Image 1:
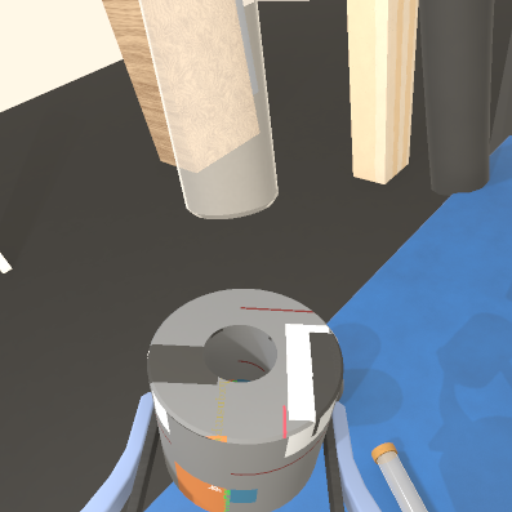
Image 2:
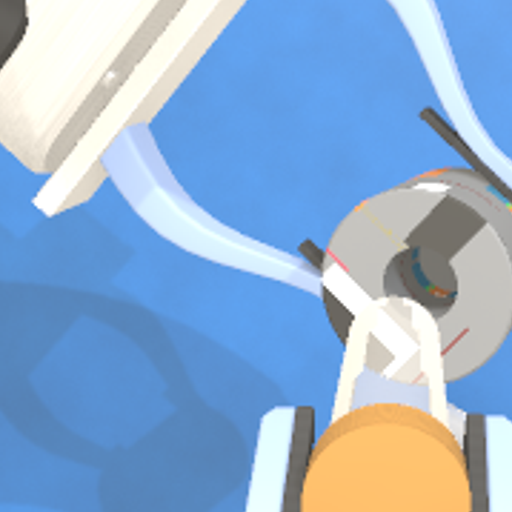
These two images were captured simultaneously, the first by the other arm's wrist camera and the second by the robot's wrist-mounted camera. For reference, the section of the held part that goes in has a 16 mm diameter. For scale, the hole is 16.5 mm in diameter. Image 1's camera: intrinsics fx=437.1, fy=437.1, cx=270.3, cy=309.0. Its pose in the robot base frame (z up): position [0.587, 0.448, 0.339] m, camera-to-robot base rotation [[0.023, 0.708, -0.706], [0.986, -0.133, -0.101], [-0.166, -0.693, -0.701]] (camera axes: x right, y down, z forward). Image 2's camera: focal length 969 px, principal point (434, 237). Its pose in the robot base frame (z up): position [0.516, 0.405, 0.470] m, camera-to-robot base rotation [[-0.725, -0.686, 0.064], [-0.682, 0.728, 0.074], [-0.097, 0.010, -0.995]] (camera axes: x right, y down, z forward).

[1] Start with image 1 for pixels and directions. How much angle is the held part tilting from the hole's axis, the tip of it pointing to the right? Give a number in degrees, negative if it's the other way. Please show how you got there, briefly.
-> Tip at (233, 203)
20 mm back along its center line: (211, 73)
If it were straight, that would be at (235, 79)
The difference has a component of 25.6 px to the left
At about 6.96 px/mm, that's 25.6 / 6.96 = 3.7 mm
Its tail end leans asin(3.7 / 20) = 11° that way, so its tip points to the right
So: 11
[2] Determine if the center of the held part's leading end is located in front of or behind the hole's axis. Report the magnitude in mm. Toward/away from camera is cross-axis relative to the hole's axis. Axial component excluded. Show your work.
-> Image 1: tip at (233, 203), hole at (240, 351)
Image 2: tip at (394, 338), hole at (420, 284)
Let g be the gap along the axis, d the offset away from image 1's camera, and s the offset to the right in image 1
s ≈ -2.3 mm
In image 1 it looks 25.5 mm out along the axis: 0.63 g + 0.77 d + 0.01 s = 25.5
In image 2 it looks 4.3 mm across the axis (down is positive): 0.99 d + 0.13 s = 4.3
Solving: g = 34.8 mm, d = 4.6 mm
So: behind, 4.6 mm
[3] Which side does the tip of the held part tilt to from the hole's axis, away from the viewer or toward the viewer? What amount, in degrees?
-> toward, 13 deg
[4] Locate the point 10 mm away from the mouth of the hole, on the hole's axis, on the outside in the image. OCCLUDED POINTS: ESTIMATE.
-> (241, 321)
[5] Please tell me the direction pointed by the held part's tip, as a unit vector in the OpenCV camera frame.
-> [0.12, 0.84, 0.54]
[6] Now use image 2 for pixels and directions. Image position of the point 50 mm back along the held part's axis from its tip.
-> (388, 455)
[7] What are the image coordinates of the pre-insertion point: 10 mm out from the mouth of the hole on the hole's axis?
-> (406, 296)
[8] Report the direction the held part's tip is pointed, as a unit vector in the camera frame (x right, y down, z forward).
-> [-0.03, -0.19, 0.98]
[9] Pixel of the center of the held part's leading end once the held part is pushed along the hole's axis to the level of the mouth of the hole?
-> (442, 292)
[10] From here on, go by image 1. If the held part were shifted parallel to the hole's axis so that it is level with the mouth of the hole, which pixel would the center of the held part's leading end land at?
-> (230, 336)
